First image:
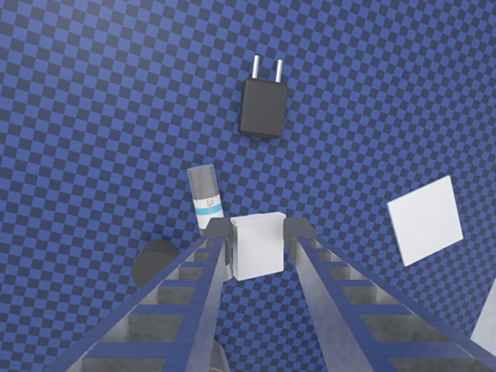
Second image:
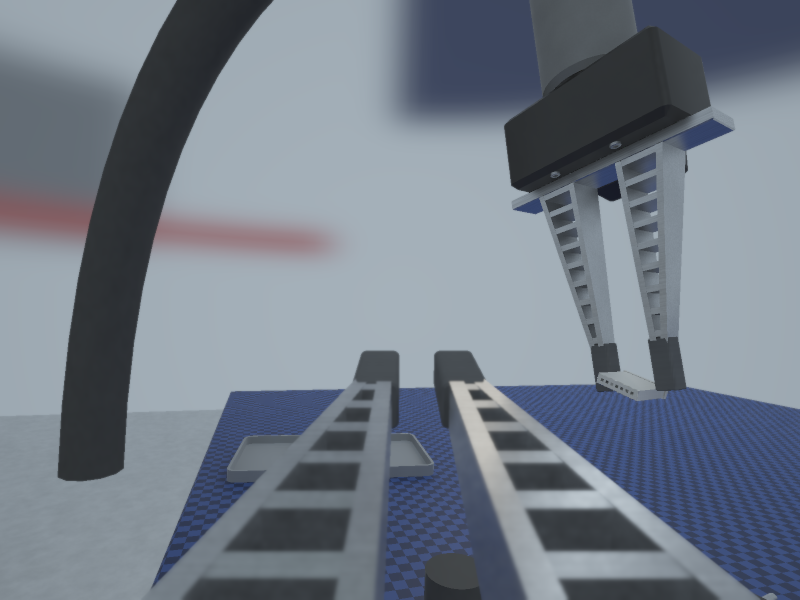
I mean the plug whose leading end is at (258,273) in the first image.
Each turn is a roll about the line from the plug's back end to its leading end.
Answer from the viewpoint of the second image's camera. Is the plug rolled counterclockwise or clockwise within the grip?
clockwise

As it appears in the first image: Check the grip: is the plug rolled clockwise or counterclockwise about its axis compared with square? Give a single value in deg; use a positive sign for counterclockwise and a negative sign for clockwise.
+25

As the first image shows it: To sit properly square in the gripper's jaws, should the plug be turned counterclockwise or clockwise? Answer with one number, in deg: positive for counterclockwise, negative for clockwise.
-25

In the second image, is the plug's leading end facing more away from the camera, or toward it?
toward

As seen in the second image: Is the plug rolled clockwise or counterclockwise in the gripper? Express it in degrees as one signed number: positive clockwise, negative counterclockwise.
+25
